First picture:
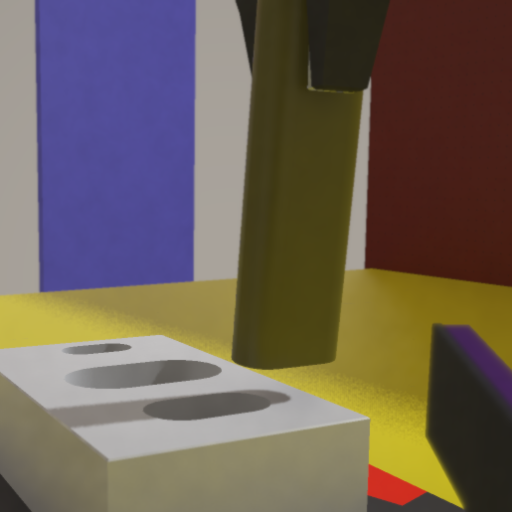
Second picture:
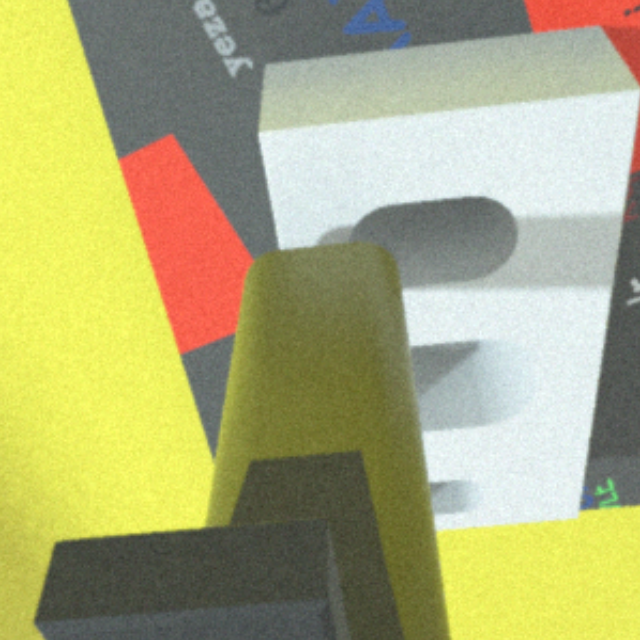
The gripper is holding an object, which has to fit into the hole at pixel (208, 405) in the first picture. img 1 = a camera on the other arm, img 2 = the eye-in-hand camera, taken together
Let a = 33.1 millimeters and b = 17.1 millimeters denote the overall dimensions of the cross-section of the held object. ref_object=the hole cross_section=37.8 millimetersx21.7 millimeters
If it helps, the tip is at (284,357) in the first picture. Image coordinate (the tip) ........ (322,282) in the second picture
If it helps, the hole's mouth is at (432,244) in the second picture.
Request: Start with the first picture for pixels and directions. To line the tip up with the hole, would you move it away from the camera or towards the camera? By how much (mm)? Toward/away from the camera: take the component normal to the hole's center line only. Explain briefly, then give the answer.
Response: The first picture: tip at (284,357), hole at (208,405)
The second picture: tip at (322,282), hole at (432,244)
Let g be the gap along the axis, d the offset away from the first picture's camera, and s the offset to the right in the first picture
s ≈ 21.6 mm
In the first picture it looks 14.1 mm out along the axis: 0.96 g + 0.27 d - 0.01 s = 14.1
In the second picture it looks -24.3 mm across the axis (right is positive): -0.62 d - 0.79 s = -24.3
Solving: g = 11.6 mm, d = 11.7 mm
=> Towards, 11.7 mm
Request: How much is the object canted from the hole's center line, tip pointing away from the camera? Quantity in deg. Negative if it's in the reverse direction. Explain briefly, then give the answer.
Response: If it were straight, the object would be seen about 78° from end-on
It's seen about 72° from end-on
Its tail end leans 78 - 72 = 6° towards the camera, so its tip points away from the camera
=> +6
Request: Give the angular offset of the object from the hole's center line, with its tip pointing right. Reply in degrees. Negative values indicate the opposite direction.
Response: -3
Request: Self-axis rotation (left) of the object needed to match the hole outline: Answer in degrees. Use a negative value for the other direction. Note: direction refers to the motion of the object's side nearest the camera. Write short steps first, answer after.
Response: Across its tip, its midline runs from (235,362) to (329,352)
Matched to the hole, that would run from (235,362) to (329,352)
So it's rolled about 0°
=> 0
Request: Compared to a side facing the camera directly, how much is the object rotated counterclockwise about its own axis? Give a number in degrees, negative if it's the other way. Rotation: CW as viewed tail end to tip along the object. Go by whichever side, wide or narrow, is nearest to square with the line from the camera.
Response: +34
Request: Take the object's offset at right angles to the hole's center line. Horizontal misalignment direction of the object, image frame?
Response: right
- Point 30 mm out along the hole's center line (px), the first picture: (209,299)
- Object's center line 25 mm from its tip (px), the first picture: (291,273)
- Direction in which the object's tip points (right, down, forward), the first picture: [-0.07, 0.97, 0.23]
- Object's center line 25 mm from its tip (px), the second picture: (321,345)
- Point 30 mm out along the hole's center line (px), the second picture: (448,327)
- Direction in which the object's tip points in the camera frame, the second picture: [-0.02, -0.63, 0.78]
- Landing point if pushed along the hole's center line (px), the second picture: (321,252)
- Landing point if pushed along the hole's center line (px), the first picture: (283,396)
